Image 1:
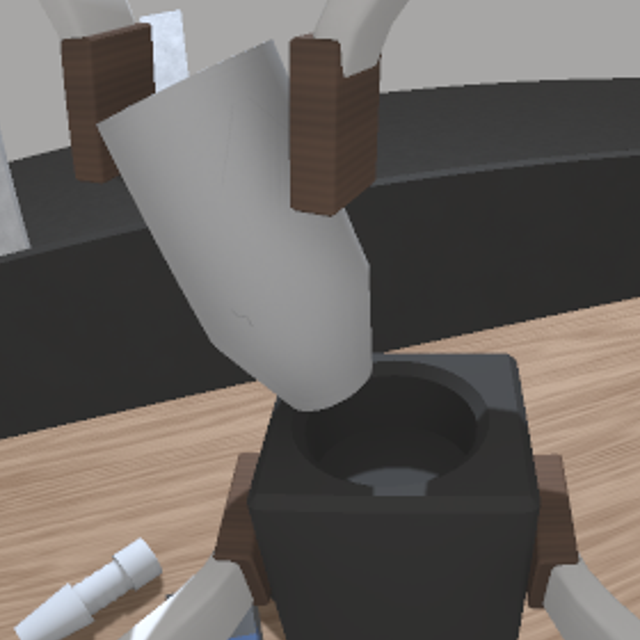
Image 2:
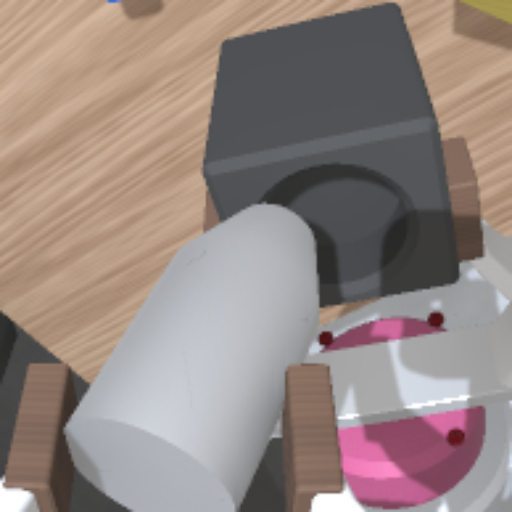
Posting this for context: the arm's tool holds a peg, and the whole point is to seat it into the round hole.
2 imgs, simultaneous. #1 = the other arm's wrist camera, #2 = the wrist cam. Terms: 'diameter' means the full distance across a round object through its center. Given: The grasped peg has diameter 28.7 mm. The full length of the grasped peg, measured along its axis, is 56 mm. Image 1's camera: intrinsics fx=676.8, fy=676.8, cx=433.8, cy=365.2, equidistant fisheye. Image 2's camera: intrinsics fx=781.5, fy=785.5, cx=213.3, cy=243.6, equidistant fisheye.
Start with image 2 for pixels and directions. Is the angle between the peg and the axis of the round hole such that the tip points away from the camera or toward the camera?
Toward
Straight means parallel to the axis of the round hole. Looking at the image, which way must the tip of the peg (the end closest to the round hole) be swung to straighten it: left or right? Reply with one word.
left
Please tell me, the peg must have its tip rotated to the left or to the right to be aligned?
To the left.
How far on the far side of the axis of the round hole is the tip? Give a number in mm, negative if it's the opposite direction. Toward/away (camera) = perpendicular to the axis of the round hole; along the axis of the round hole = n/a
-2.9
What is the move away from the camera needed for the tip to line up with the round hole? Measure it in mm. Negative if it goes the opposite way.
+2.9
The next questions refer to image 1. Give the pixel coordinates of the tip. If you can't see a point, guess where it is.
[329, 381]
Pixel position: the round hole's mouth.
[390, 416]
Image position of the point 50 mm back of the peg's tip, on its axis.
[200, 115]
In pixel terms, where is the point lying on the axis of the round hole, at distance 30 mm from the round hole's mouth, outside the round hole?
[382, 255]
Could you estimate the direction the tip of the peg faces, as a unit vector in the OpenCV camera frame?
[0.33, 0.79, 0.51]
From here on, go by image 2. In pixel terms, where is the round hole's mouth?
[334, 235]
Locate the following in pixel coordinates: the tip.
[275, 236]
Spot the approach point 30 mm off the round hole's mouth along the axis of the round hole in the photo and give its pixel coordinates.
[342, 348]
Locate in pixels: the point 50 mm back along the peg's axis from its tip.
[163, 447]
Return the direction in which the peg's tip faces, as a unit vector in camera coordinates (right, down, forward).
[0.39, -0.64, 0.66]
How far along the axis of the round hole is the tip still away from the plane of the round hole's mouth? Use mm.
3.6 mm
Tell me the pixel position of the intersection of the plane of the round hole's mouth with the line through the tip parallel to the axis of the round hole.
[275, 225]
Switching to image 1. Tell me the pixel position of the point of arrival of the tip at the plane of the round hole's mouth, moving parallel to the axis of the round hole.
[331, 397]
